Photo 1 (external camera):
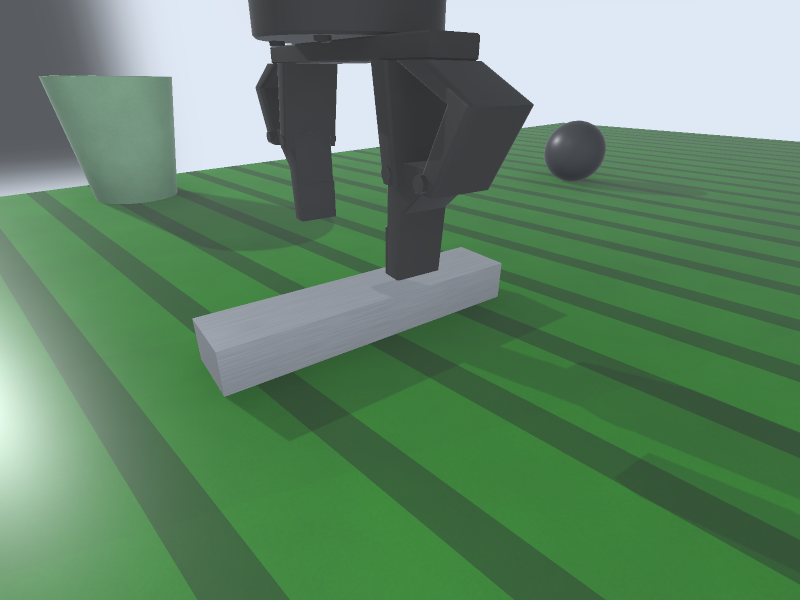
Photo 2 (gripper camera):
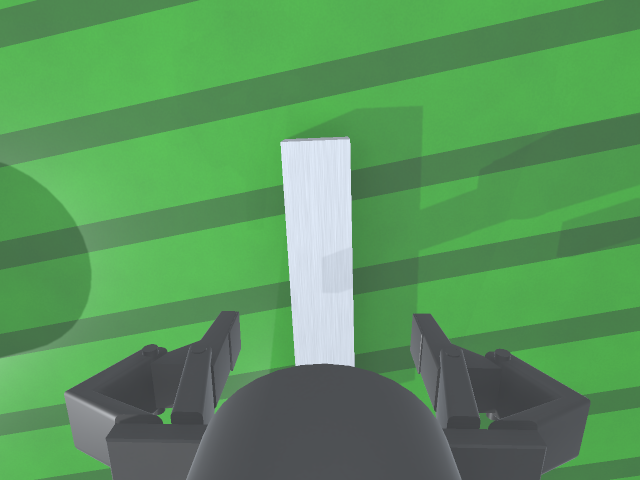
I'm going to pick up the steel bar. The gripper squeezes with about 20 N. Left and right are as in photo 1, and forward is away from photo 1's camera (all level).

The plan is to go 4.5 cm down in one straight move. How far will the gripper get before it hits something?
About 4.0 cm
